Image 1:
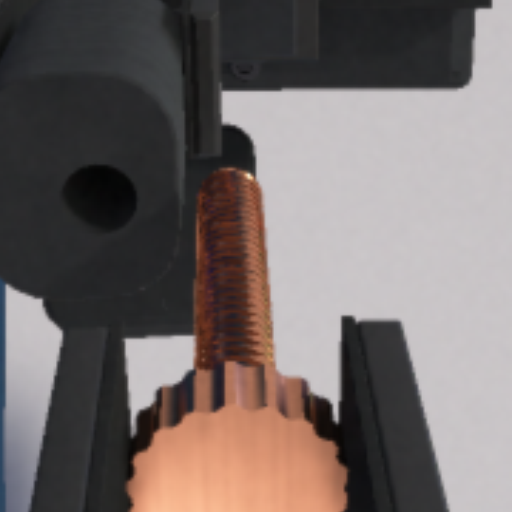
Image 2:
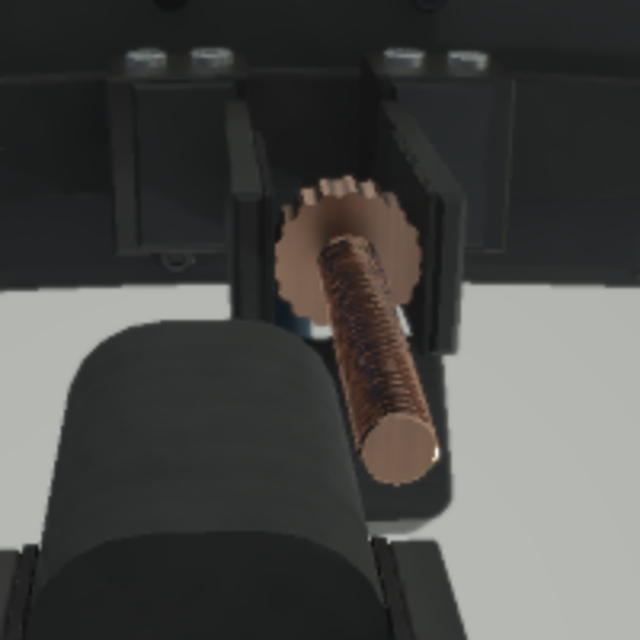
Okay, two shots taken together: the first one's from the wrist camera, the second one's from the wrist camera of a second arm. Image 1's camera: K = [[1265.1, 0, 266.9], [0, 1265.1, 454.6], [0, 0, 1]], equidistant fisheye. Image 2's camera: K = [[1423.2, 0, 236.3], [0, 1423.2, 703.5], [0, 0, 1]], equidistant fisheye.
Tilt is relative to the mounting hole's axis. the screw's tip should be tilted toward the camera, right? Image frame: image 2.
yes
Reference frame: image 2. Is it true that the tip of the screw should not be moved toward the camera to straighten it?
No
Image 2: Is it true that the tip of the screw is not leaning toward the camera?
Yes
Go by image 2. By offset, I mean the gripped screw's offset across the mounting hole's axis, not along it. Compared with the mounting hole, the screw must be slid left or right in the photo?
Left
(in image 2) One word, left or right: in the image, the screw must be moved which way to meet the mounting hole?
left
